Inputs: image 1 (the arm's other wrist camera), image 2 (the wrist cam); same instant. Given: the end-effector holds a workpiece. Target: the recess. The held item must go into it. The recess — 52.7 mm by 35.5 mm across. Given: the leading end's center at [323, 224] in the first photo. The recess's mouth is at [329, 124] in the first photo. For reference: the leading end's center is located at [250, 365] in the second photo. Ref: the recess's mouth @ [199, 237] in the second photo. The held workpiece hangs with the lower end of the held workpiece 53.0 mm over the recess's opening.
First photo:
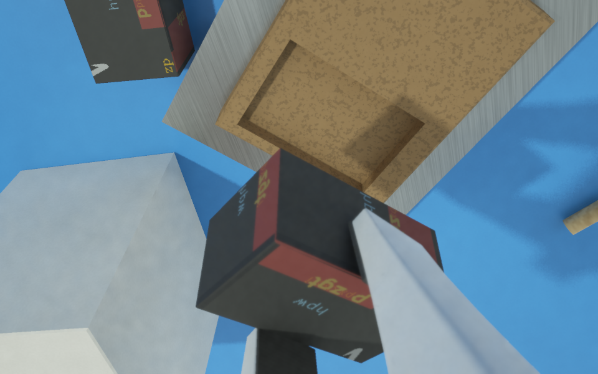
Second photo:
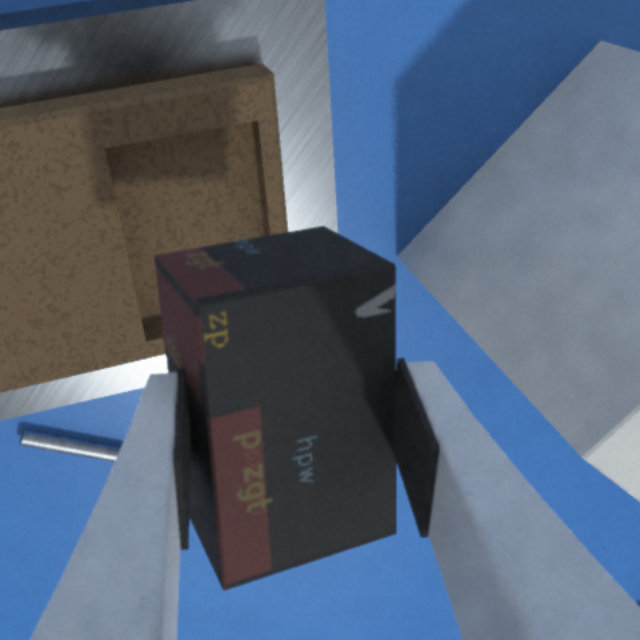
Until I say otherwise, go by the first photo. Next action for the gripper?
Tilt the workpiece's back end 3° left and 12° to the near side, pivoting on its leading end. Roll it 5° counterclockwise, as seen from its back end. Then push it straight in.
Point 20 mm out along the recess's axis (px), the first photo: [328, 155]
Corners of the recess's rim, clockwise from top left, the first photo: [290, 39], [425, 123], [362, 193], [237, 124]
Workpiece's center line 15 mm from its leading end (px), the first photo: [324, 275]
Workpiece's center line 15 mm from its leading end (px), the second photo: [282, 403]
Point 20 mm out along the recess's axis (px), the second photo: [214, 275]
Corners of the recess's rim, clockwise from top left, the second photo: [104, 148], [258, 120], [278, 311], [146, 341]
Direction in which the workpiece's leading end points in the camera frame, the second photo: [-0.35, -0.27, 0.90]
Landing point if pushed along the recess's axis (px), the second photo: [199, 241]
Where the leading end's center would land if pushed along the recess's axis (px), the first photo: [327, 122]
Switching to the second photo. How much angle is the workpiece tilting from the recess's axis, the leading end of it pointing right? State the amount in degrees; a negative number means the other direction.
-10
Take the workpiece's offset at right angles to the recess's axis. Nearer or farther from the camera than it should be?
farther
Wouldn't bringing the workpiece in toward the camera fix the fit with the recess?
Yes
